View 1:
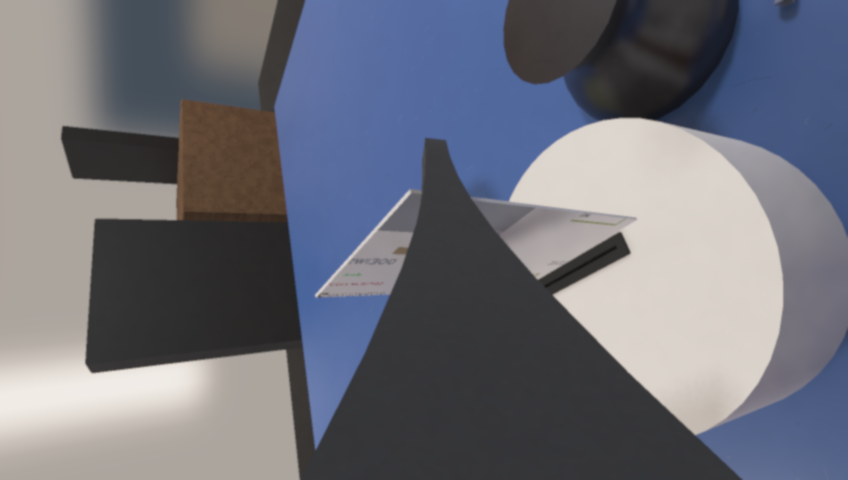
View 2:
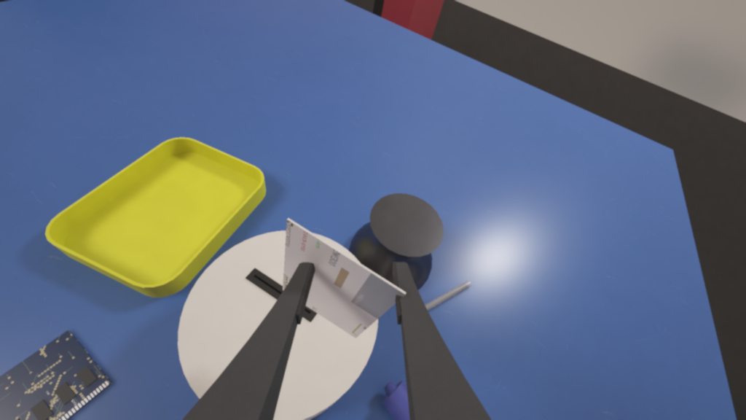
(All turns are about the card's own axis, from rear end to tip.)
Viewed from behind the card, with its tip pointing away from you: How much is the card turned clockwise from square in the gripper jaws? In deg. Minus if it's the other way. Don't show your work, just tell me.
28

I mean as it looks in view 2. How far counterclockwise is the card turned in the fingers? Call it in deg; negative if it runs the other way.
-28

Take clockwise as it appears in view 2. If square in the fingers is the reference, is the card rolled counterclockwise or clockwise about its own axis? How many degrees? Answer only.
Clockwise, 28 deg

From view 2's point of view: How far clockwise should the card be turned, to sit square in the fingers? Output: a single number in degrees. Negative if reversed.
-28
